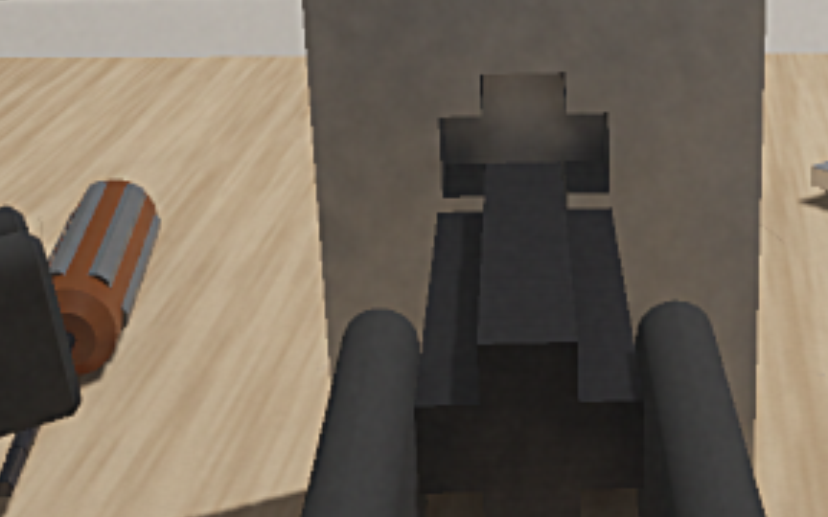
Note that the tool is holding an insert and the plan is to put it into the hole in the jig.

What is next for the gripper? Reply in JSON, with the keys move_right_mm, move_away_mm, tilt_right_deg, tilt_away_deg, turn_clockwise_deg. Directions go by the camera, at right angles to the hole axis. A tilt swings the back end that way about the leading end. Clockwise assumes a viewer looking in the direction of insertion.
{"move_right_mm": 0.2, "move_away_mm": 0.0, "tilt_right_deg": 0, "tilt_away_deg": 0, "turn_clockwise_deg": 0}
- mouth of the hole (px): x=524, y=155
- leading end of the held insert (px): x=525, y=244
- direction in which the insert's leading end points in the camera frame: [0.00, -0.36, 0.93]
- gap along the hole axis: 31.7 mm
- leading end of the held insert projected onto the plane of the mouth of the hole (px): x=523, y=155
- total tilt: 0°
